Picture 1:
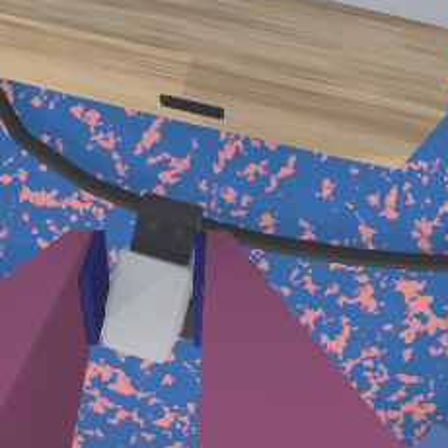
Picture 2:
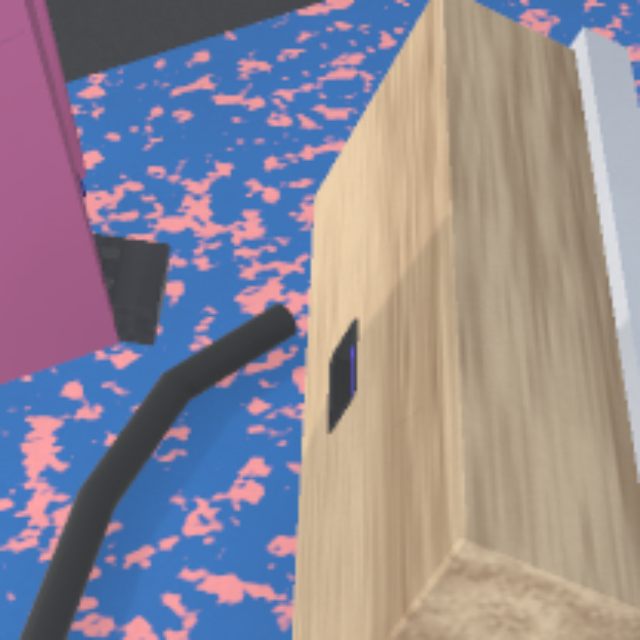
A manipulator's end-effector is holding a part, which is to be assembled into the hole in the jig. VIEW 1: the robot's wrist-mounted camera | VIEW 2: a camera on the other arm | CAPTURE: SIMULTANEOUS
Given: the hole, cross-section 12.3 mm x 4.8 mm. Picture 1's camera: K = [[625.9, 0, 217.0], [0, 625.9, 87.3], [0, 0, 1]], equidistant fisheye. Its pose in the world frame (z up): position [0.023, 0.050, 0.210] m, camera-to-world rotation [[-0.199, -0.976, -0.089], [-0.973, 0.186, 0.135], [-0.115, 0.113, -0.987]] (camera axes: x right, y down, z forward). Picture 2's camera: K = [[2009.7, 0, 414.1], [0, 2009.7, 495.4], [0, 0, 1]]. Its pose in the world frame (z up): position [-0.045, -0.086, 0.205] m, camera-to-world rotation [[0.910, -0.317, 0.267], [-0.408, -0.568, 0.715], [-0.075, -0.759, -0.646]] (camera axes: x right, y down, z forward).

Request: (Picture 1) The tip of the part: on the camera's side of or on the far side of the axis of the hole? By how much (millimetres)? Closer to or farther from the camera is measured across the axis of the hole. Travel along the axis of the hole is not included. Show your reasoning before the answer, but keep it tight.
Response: Picture 1: tip at (174, 199), hole at (191, 106)
Picture 2: tip at (162, 294), hole at (342, 375)
Let g be the gap along the axis, d the offset away from picture 1's camera, and s the offset to the right in picture 1
s ≈ 1.7 mm
In picture 1 it looks 18.7 mm out along the axis: 0.93 g + 0.38 d = 18.7
In picture 2 it looks -0.5 mm across the axis (down is positive): 0.75 d + 0.66 s = -0.5
Solving: g = 21.0 mm, d = -2.2 mm
Answer: Camera's side, 2.2 mm
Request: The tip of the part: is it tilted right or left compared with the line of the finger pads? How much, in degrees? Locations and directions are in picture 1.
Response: Right, 15°
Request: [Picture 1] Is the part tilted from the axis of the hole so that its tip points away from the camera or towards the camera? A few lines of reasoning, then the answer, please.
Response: If it were straight, the part would be seen about 76° from end-on
It's seen about 96° from end-on
Its rear end leans 96 - 76 = 20° away from the camera, so its tip points towards the camera
Answer: Towards
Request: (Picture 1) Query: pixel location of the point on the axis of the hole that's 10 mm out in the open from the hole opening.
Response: (179, 149)
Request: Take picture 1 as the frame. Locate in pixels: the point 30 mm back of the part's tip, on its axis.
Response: (138, 338)
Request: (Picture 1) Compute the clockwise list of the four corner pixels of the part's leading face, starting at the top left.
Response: (143, 192), (147, 191), (204, 206), (202, 208)
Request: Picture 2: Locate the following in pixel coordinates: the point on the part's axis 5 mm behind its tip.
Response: (112, 287)
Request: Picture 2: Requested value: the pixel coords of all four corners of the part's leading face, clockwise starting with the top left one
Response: (170, 242), (167, 279), (154, 347), (157, 310)
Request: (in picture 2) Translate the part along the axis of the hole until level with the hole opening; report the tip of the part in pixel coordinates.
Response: (351, 373)
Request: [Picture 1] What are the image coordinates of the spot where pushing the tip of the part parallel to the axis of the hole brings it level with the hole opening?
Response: (200, 105)
